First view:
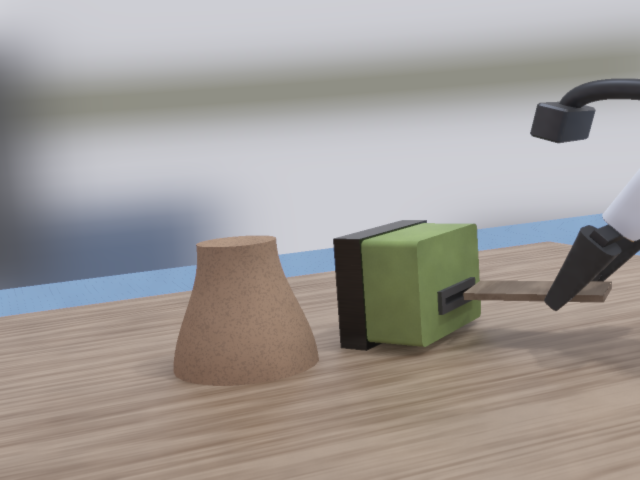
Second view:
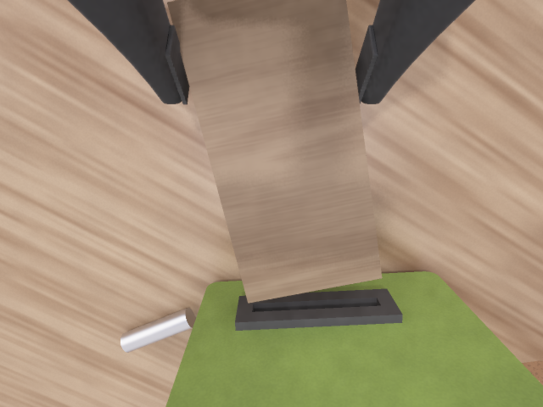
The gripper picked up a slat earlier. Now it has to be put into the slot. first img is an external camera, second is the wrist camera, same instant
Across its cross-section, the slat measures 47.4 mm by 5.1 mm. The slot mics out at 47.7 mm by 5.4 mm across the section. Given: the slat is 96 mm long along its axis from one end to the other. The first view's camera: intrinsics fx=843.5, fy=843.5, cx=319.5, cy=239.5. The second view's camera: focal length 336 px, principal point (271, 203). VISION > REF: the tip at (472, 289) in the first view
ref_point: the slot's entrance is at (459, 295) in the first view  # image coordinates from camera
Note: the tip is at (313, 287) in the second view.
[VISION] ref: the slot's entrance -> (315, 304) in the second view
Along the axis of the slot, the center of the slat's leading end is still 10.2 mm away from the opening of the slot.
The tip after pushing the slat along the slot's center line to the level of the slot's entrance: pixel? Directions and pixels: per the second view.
(314, 311)
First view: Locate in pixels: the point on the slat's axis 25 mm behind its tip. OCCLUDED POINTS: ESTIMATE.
(505, 290)
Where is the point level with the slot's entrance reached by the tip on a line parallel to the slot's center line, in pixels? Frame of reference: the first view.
(459, 289)
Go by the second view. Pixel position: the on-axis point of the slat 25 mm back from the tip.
(300, 223)
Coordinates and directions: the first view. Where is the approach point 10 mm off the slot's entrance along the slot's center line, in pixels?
(471, 296)
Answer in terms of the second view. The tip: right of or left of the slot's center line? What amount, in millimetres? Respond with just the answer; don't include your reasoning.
0.6 mm left
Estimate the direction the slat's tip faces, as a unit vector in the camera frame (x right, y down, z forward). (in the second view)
[0.21, 0.93, 0.29]
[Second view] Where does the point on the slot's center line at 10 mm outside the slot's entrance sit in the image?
(314, 281)
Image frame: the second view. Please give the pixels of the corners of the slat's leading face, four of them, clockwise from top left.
(249, 295), (377, 271), (382, 278), (248, 303)
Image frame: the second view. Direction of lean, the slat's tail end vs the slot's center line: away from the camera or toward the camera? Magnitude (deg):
1 degree toward
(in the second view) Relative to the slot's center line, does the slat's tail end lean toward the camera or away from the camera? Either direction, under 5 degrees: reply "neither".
neither
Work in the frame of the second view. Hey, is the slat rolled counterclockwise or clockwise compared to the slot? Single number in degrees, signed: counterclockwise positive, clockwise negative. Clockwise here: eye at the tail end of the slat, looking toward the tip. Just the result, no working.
0
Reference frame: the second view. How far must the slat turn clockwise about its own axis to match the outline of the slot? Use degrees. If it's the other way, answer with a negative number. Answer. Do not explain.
0
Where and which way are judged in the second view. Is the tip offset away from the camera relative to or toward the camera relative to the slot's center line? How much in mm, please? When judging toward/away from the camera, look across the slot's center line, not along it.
4.6 mm toward
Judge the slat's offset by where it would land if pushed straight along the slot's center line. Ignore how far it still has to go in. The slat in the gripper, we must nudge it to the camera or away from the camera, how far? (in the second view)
Away from the camera, 4.6 mm.
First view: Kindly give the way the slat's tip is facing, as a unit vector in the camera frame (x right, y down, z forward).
[-0.90, 0.01, 0.43]
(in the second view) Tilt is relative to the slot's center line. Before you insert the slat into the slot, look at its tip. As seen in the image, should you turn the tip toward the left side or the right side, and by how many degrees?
The left side, 9 degrees
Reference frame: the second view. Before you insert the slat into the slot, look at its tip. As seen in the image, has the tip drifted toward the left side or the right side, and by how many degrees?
The right side, 9 degrees
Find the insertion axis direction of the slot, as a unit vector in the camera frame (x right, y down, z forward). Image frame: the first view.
[-0.83, -0.01, 0.56]
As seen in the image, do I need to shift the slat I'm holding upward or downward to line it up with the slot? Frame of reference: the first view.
downward
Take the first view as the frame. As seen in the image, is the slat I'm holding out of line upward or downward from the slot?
upward
